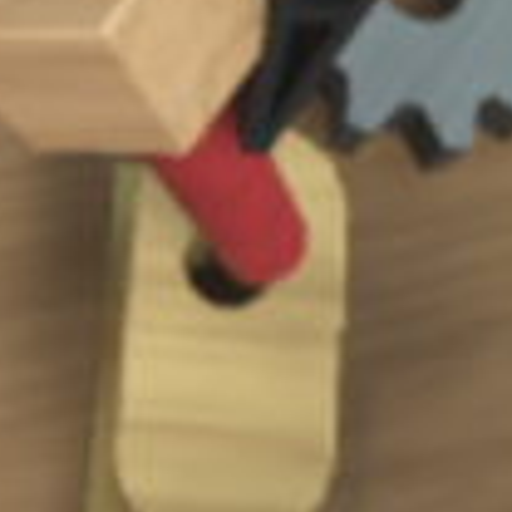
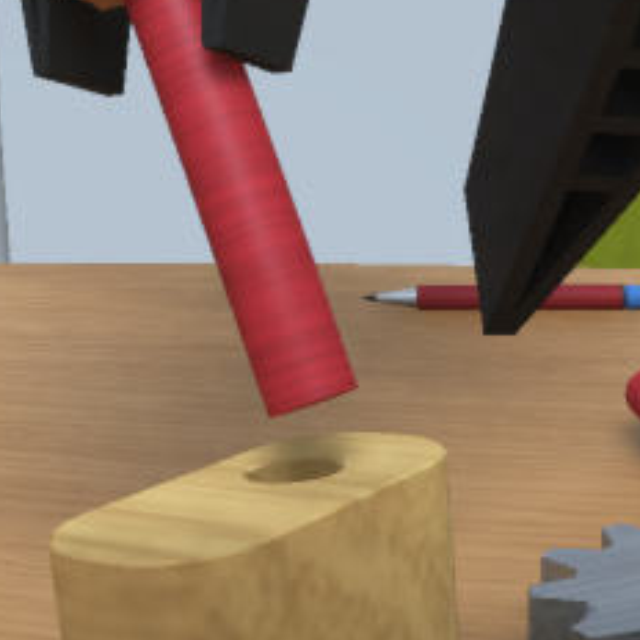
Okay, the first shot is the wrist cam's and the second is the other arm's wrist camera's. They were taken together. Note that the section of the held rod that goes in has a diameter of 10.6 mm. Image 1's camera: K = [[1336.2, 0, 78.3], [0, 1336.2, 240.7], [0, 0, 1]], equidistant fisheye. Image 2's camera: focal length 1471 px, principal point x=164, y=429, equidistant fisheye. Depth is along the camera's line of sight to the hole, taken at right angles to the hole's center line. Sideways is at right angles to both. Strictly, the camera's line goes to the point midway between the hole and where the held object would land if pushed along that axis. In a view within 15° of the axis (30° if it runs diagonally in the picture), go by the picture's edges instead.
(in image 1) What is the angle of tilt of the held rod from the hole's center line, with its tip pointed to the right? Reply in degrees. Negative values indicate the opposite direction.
18
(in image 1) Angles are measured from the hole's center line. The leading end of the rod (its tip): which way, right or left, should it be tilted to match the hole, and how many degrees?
Left, 18°
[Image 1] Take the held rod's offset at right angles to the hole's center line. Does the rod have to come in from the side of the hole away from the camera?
Yes
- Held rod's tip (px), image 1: x=262, y=239
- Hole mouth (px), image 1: x=228, y=261
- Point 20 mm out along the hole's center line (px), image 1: x=251, y=218
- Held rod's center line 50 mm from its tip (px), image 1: x=143, y=51
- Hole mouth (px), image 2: x=294, y=469
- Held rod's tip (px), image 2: x=313, y=403
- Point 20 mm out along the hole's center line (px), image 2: x=276, y=294
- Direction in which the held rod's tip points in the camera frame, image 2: [0.32, 0.95, -0.06]
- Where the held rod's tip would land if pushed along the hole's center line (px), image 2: x=319, y=468
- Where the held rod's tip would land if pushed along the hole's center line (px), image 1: x=253, y=255
